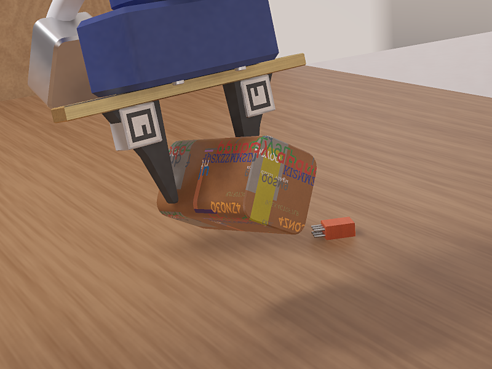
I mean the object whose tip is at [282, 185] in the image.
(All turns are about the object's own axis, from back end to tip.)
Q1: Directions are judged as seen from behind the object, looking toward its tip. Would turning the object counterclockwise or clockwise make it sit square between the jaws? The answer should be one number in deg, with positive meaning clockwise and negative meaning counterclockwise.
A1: 30.5
